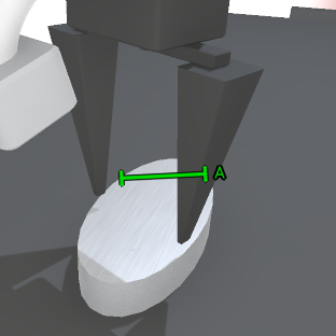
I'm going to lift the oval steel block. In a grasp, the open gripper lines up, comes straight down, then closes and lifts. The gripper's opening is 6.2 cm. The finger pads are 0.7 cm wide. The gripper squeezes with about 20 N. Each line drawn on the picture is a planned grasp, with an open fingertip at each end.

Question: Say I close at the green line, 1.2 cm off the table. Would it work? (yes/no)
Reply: no
